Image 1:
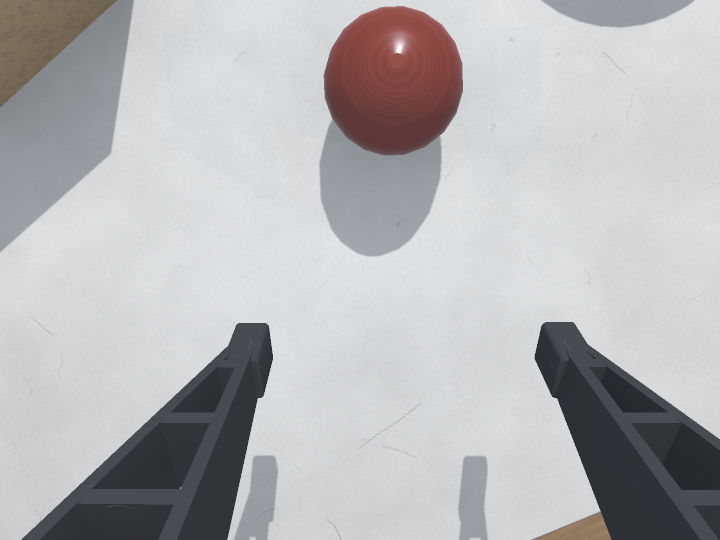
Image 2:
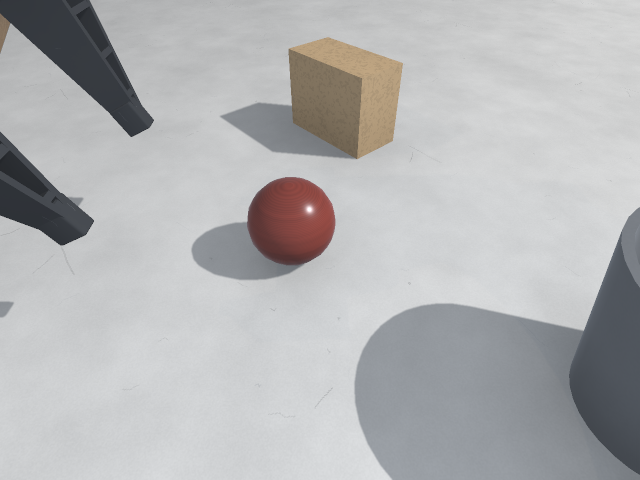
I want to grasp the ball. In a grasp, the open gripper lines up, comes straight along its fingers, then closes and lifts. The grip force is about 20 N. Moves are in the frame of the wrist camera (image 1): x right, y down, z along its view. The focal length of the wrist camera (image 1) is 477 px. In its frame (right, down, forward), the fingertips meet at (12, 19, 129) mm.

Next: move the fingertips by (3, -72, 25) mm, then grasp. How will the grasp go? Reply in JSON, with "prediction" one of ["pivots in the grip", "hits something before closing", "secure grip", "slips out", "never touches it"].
{"prediction": "secure grip"}

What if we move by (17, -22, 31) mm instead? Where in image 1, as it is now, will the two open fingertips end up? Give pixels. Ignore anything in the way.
(337, 262) and (552, 261)

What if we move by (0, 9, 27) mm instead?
(286, 356) and (506, 356)

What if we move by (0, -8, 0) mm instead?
(273, 312) and (539, 311)

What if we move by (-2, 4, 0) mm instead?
(263, 355) and (528, 354)

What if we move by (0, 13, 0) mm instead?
(271, 390) and (537, 389)

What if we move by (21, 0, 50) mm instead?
(352, 321) and (544, 321)

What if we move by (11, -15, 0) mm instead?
(310, 285) and (576, 284)
